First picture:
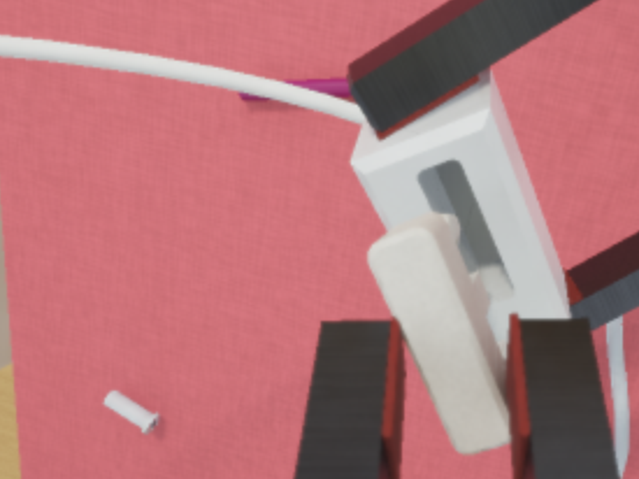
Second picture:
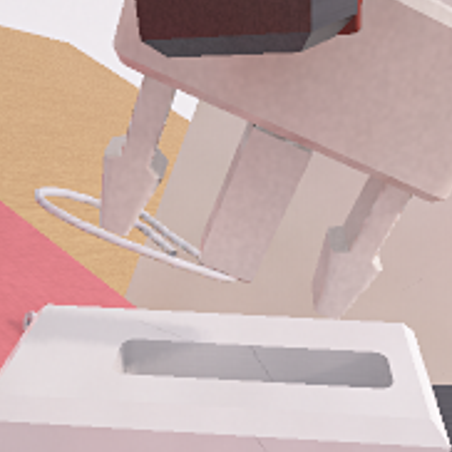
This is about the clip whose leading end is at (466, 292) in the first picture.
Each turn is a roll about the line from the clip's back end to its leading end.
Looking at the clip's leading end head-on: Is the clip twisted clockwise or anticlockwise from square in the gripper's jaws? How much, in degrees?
22 deg clockwise
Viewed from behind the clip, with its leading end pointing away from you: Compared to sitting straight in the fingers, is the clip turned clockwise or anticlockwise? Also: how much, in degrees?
22 deg anticlockwise
